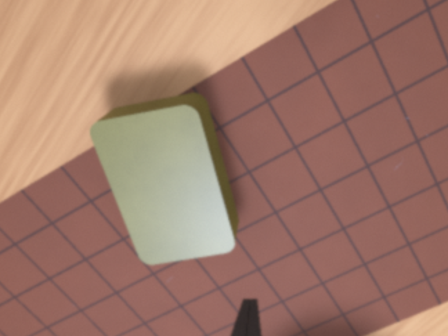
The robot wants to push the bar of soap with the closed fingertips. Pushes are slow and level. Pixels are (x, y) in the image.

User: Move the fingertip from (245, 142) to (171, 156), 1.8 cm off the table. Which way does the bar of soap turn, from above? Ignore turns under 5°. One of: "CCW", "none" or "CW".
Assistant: CCW
